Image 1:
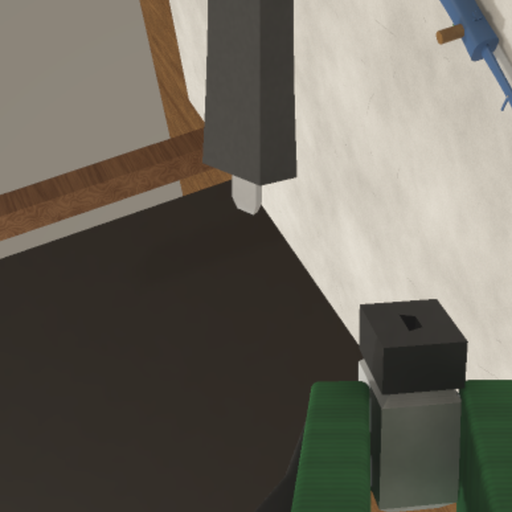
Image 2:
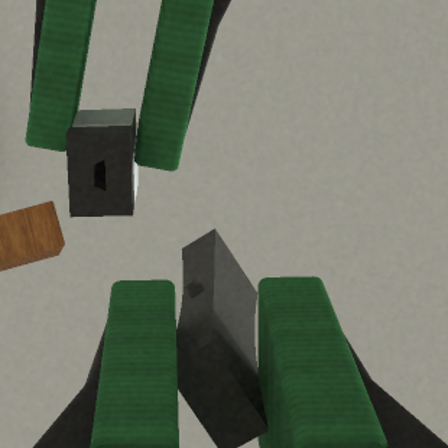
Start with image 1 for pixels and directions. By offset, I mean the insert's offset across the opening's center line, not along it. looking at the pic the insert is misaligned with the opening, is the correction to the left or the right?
to the right
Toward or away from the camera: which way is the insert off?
Away from the camera
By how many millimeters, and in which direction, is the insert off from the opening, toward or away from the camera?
7.3 mm away from the camera
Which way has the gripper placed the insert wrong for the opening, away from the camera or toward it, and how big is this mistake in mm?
Away from the camera, 7.3 mm.
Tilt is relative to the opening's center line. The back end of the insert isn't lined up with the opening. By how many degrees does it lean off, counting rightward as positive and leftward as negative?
+2°
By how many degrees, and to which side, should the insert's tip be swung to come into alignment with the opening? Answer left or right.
2 degrees, right
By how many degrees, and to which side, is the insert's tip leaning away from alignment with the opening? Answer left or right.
2 degrees, left
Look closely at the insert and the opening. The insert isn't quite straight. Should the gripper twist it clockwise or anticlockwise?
clockwise
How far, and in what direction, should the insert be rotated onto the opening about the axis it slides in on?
32 degrees clockwise
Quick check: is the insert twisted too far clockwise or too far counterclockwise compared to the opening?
counterclockwise
